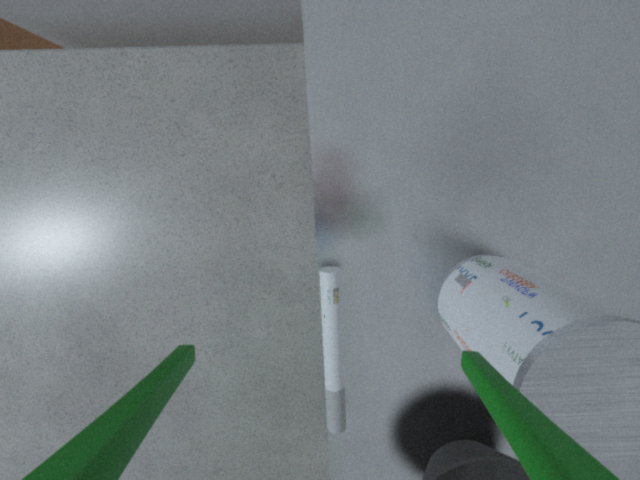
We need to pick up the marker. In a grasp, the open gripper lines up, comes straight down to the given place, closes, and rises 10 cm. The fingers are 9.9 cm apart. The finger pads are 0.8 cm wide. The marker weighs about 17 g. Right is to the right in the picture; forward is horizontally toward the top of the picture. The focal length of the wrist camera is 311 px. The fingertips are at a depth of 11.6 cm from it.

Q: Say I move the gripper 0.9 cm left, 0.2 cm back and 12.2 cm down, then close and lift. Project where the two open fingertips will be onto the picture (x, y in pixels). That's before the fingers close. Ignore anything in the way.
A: [251, 264] and [382, 266]

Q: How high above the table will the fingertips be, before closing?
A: 0.8 cm

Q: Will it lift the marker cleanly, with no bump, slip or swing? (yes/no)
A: no
